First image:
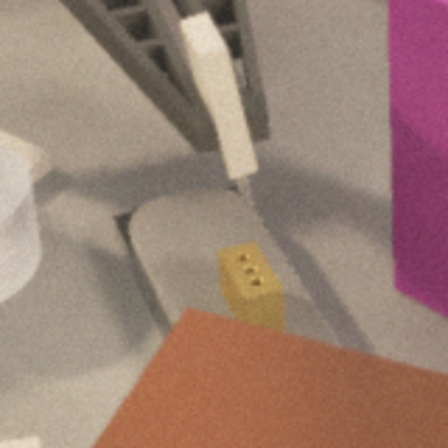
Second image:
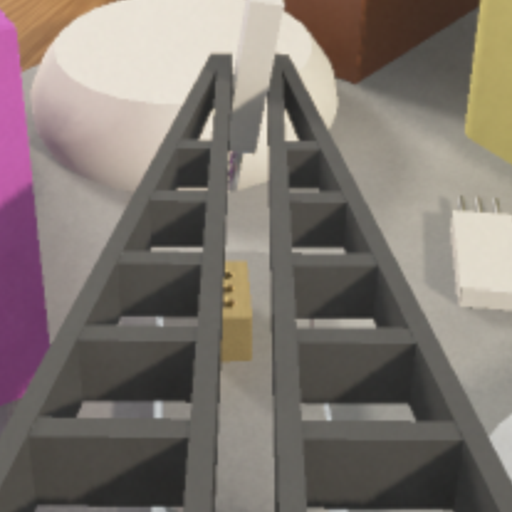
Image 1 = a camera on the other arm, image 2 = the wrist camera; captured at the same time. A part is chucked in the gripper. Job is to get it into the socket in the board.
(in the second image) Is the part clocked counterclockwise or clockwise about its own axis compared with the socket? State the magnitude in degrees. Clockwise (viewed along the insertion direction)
Clockwise, 4°

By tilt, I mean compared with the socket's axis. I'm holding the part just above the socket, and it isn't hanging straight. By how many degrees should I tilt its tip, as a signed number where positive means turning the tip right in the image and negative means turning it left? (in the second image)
9°

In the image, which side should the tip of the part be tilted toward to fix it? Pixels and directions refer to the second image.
Right

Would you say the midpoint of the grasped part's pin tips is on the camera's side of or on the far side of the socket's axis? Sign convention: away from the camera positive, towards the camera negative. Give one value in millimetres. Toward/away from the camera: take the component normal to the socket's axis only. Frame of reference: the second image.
+3.7

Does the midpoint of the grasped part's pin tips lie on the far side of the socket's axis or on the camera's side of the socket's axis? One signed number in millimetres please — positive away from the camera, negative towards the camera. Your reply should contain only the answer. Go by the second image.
+3.7

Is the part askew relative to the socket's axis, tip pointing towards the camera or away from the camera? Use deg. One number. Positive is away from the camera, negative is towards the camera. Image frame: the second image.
0

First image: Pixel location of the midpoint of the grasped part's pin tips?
(244,194)

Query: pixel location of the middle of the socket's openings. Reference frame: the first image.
(249,269)

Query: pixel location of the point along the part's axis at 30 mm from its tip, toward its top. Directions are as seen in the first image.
(204,42)

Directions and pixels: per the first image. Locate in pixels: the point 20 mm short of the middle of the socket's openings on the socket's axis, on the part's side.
(242,173)

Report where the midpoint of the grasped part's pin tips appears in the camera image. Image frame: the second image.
(232,176)

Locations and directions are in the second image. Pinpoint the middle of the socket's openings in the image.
(227,288)

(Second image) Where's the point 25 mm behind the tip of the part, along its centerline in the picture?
(259,28)

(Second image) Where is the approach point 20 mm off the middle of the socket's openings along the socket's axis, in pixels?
(227,182)

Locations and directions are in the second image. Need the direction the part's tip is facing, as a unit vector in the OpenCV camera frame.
[-0.16, 0.87, 0.46]

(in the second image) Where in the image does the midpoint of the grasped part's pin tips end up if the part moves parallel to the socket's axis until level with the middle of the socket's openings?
(232,273)

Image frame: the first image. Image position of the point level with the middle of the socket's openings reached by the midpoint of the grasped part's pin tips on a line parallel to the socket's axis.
(251,283)

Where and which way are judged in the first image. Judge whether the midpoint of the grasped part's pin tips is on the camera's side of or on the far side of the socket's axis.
Camera's side
